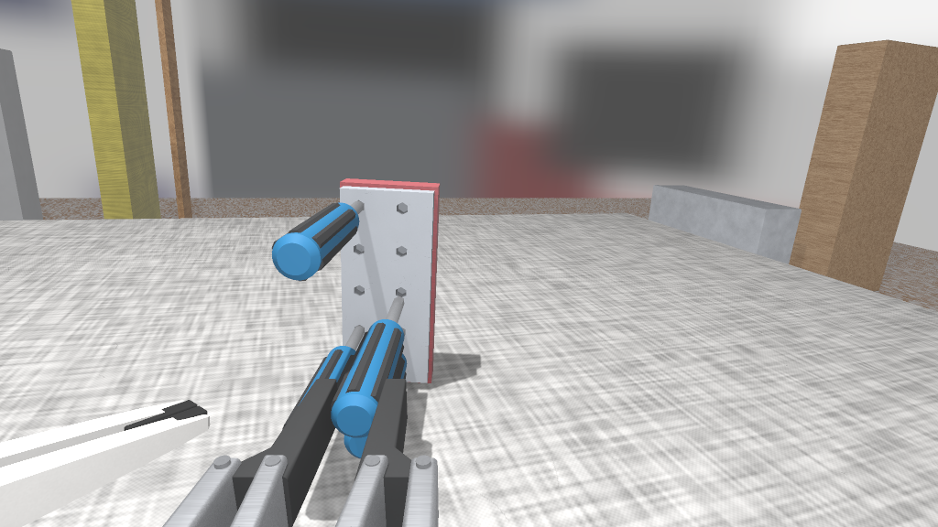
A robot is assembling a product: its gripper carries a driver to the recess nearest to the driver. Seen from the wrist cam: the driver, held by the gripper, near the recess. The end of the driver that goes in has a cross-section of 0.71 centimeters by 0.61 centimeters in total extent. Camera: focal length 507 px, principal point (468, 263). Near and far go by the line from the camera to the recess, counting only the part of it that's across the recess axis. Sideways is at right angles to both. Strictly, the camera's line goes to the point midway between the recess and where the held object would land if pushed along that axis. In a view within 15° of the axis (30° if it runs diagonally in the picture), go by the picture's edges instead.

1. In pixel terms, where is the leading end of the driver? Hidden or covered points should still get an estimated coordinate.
(399, 301)
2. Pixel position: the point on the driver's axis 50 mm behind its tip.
(386, 334)
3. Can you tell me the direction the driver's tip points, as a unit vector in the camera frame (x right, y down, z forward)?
[0.00, -0.28, 0.96]
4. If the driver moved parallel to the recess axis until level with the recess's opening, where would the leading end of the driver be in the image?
(402, 293)
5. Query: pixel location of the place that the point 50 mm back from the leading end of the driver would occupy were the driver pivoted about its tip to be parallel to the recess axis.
(386, 334)
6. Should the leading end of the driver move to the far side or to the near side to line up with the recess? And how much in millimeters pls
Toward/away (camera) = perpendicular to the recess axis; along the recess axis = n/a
Near side, 0.1 mm
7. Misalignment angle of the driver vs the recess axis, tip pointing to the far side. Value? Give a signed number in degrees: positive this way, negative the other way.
0
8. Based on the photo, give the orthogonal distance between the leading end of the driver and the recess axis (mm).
0.9 mm
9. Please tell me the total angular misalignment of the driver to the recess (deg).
0°
